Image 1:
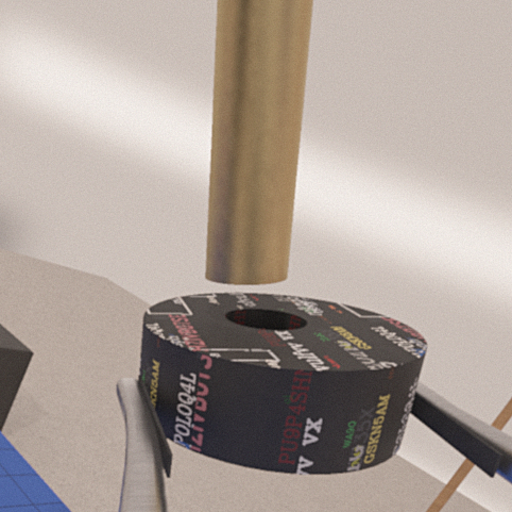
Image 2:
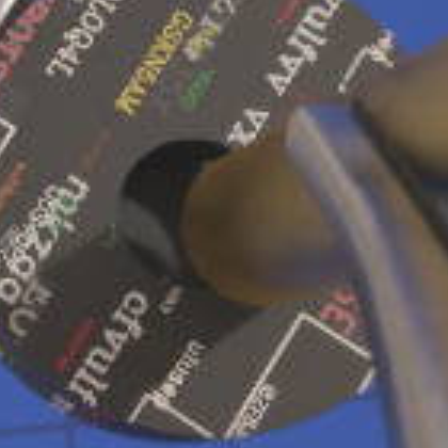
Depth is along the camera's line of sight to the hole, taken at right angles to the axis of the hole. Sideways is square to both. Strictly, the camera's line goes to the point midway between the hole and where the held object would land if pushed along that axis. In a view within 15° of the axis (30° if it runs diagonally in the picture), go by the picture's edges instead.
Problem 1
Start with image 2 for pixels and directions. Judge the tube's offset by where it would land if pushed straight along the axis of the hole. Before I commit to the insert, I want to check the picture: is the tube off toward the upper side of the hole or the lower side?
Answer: It's off toward the lower side in the picture.
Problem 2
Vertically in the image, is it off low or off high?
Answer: Low
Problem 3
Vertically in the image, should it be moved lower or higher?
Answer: Higher
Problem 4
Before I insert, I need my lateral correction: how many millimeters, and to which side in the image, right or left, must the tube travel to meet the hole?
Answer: 5.6 mm, left
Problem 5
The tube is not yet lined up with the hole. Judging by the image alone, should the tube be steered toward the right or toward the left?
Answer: Toward the left
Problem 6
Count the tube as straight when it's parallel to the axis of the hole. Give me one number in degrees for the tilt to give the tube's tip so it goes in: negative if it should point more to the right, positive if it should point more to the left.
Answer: -2.1°
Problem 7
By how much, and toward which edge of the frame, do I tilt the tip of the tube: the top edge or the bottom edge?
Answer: 3.2° toward the bottom edge
